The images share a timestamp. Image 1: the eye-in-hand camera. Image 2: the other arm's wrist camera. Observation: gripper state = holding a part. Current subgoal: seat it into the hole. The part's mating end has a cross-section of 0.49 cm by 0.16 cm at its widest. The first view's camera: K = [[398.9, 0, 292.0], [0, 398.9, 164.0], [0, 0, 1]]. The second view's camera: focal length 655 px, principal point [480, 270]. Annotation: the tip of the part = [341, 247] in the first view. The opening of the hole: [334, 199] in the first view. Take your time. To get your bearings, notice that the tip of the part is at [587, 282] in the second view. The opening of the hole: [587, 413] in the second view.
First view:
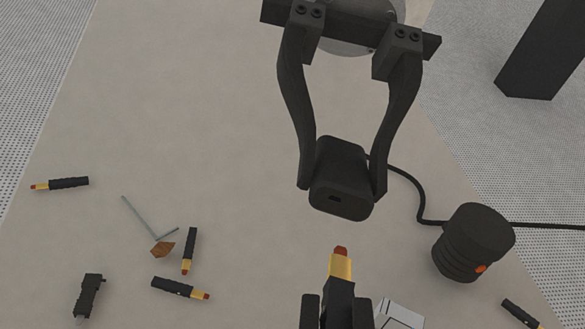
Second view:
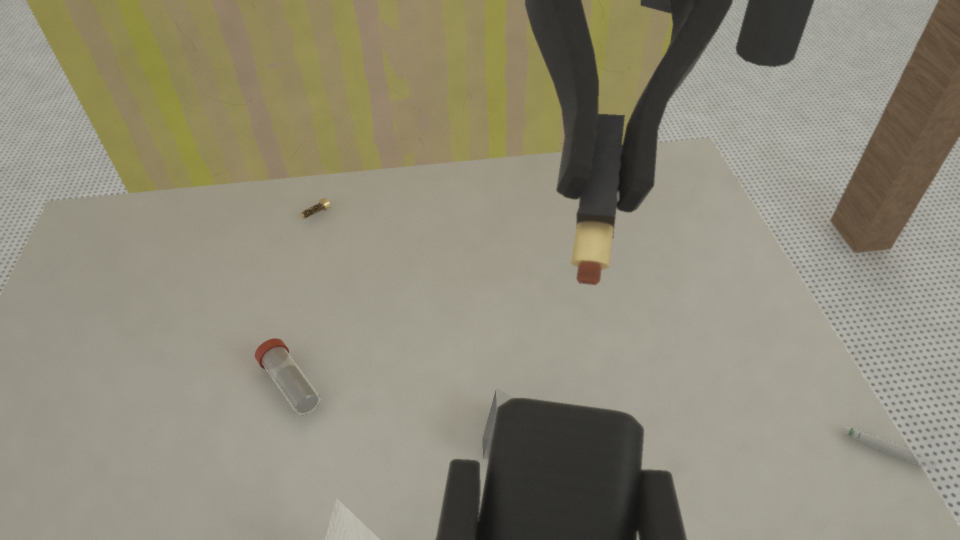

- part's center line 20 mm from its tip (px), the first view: [338, 296]
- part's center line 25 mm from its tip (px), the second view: [599, 197]
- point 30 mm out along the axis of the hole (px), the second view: [603, 269]
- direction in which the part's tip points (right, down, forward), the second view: [-0.20, 0.77, -0.61]
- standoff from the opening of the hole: 28 mm
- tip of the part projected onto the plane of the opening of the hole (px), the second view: [572, 414]
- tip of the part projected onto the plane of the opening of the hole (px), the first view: [339, 205]

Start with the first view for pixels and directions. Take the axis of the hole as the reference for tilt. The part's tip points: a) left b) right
b

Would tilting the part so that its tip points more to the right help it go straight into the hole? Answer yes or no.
no

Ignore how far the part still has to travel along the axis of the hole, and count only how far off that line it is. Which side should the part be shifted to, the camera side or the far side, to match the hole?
The camera side, 3 mm.

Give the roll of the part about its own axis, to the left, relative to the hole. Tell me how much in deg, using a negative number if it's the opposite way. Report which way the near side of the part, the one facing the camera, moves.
0.9

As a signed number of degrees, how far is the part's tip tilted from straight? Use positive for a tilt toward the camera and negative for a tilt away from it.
+10.5°

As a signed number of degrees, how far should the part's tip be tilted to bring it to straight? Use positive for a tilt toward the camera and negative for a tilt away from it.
-10.5°
